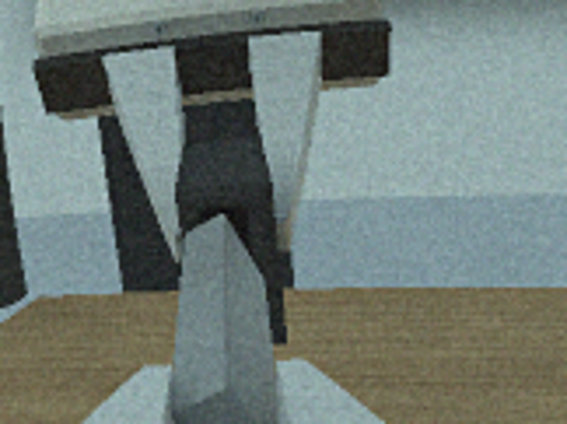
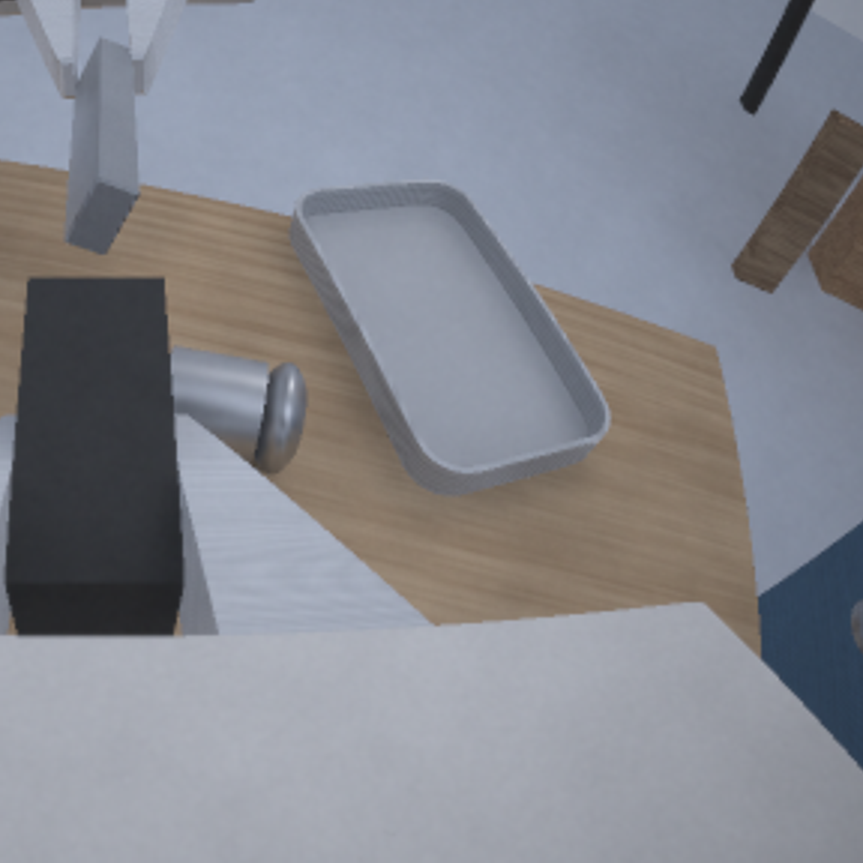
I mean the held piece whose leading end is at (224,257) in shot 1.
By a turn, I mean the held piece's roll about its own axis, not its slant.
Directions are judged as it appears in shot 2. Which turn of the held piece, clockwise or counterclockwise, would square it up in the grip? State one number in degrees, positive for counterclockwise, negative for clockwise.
28

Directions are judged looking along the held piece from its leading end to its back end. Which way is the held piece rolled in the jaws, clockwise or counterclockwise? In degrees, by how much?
28° clockwise
